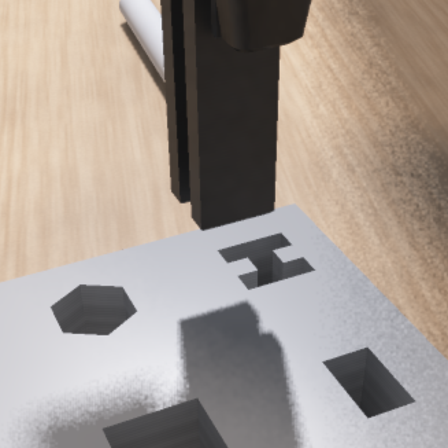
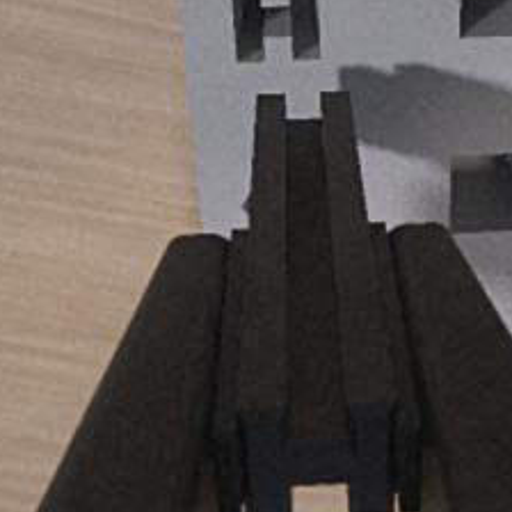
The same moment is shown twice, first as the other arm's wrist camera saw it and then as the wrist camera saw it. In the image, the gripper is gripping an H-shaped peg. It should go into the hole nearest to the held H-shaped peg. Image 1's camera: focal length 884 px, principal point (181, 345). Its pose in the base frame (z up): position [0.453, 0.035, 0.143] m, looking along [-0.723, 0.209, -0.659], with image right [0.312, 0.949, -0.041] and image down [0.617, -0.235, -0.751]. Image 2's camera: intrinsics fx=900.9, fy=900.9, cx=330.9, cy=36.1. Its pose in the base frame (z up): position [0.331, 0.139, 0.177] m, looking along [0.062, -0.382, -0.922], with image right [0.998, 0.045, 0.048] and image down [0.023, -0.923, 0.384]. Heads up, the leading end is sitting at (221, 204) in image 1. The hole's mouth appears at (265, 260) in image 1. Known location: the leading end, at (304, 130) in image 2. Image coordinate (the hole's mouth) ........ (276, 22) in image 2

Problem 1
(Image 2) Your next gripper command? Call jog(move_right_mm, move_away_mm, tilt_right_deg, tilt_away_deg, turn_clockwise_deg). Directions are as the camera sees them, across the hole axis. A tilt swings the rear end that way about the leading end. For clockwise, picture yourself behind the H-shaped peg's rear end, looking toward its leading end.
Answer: jog(-3.9, -10.1, 0, 0, 0)
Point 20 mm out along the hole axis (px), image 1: (268, 163)
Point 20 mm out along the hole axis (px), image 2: (275, 76)
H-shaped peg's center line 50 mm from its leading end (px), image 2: (315, 393)
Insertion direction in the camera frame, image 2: [-0.05, -0.38, 0.92]
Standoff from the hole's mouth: 16.7 mm
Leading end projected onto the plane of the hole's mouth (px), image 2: (302, 80)
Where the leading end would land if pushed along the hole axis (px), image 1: (222, 285)
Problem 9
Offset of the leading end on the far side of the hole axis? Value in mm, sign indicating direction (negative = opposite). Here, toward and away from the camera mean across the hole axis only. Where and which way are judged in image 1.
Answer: -7.6
